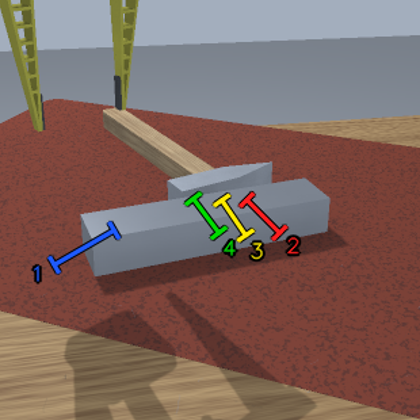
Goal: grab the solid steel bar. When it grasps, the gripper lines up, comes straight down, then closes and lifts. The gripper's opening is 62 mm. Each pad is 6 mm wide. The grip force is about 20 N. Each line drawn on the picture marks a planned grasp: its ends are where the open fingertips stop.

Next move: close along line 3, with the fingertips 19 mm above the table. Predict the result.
It swings in the fingers, since they grip too far from its center of mass.
